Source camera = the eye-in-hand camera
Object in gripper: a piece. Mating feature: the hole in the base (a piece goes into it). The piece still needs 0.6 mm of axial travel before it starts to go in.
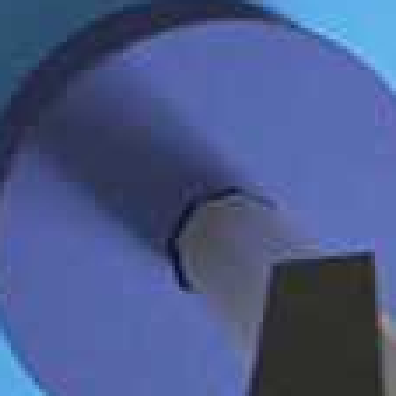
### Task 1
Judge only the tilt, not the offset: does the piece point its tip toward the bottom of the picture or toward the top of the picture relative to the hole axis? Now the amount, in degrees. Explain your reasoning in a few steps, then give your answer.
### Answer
Tip at [232, 245]
10 mm back along its center line: [250, 266]
If it were straight, that would be at [251, 269]
The difference has a component of 2.5 px toward the top of the picture
At about 5.89 px/mm, that's 2.5 / 5.89 = 0.4 mm
Its tail end leans asin(0.4 / 10) = 2° that way, so its tip points toward the bottom of the picture
=> Down, 2°

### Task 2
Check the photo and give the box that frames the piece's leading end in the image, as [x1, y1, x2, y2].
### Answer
[178, 192, 284, 296]

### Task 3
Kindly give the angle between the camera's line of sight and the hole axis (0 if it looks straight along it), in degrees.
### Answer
28°

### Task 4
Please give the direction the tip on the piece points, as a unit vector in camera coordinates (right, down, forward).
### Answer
[-0.37, -0.25, 0.89]

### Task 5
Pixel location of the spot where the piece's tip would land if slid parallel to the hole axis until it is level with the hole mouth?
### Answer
[231, 244]

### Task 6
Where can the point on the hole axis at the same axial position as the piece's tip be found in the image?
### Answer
[227, 247]
